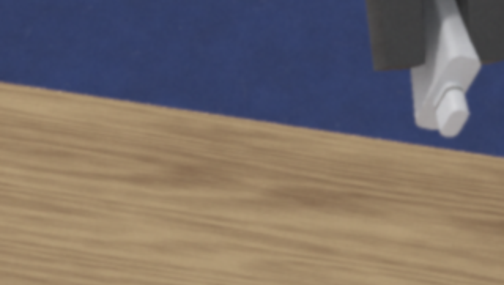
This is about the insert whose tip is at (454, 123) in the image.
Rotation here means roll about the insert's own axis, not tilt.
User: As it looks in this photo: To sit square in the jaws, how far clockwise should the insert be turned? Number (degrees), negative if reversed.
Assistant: -19.0

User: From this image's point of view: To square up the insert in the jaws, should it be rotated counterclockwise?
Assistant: yes
